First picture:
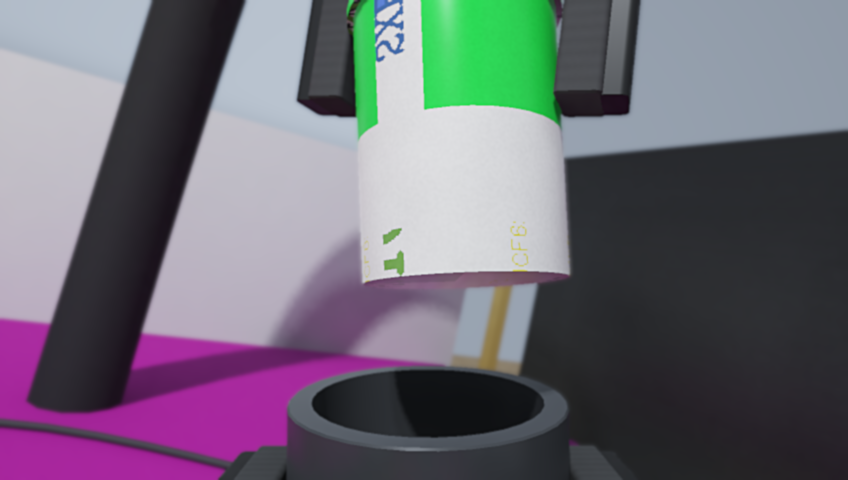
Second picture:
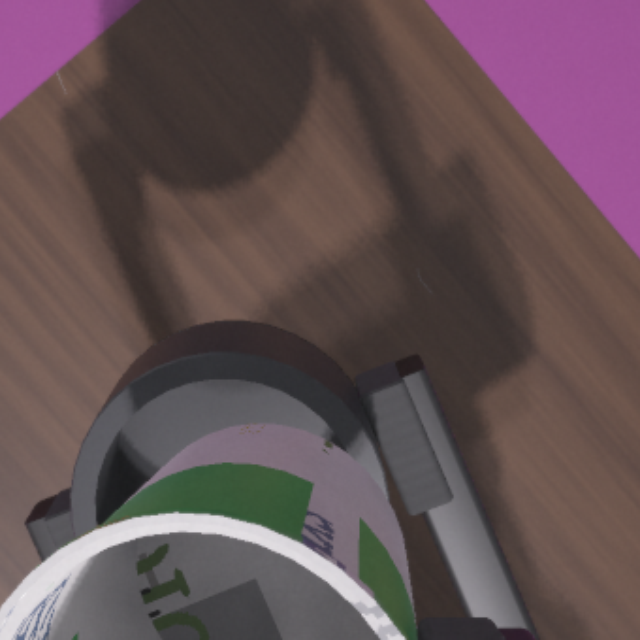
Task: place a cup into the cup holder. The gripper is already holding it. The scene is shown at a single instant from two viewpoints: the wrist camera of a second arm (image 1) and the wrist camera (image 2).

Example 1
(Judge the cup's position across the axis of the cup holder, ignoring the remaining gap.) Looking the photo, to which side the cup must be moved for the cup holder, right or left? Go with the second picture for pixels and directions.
Left

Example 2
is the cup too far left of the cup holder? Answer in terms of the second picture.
no

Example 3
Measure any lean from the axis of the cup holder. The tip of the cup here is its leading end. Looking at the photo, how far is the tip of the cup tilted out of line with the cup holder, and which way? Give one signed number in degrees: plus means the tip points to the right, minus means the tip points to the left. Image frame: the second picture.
6°

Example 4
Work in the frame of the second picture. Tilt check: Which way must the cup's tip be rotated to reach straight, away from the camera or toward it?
The tip must be rotated 7° toward the camera.

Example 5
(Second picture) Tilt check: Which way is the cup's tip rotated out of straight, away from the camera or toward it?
The tip is rotated 7° away from the camera.

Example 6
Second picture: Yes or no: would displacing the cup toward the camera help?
No

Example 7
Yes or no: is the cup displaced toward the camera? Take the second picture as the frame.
Yes

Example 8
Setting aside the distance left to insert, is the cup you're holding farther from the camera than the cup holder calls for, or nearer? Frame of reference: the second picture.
Nearer
